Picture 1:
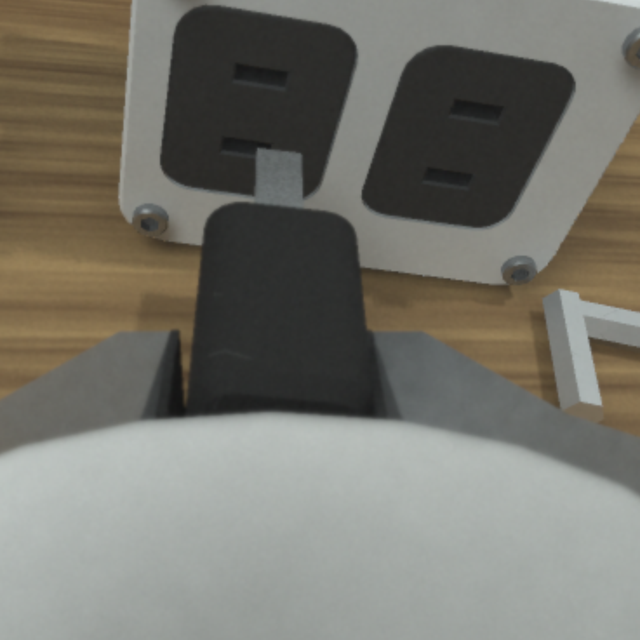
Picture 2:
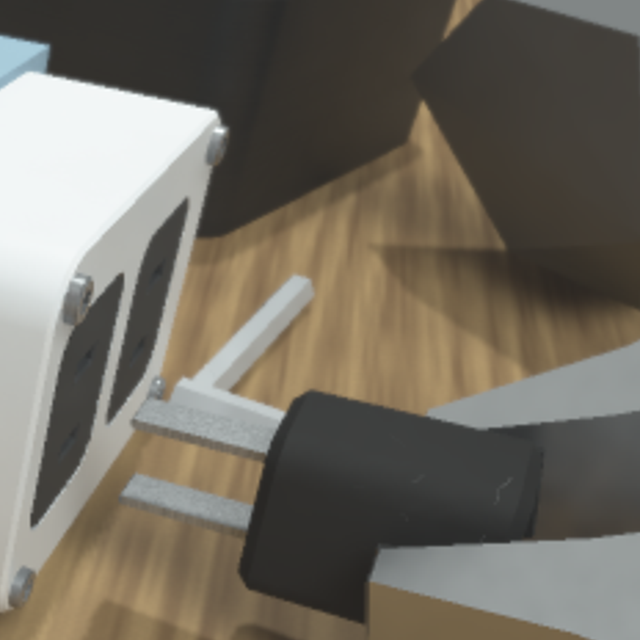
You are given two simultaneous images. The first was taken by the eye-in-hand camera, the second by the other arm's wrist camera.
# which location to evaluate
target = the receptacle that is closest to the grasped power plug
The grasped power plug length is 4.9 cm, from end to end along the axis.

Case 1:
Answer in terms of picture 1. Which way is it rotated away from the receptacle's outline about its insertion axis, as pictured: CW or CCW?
CCW

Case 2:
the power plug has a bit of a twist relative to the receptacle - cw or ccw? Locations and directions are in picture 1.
ccw

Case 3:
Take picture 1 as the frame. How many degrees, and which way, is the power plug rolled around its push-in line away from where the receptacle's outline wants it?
2.7° counterclockwise.

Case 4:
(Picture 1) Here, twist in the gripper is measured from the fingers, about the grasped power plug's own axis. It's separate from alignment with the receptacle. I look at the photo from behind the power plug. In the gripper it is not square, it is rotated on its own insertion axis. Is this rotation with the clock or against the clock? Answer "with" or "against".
with

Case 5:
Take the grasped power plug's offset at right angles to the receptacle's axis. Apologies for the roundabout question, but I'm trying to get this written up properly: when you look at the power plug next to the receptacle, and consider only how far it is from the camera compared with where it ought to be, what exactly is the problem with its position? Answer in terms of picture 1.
It's too far from the camera

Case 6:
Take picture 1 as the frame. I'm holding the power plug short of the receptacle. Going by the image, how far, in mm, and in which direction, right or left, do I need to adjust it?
2.9 mm, left

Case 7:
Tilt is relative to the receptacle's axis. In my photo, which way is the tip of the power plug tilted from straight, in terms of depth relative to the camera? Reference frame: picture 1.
Away from the camera

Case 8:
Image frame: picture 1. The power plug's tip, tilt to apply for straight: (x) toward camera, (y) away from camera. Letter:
x
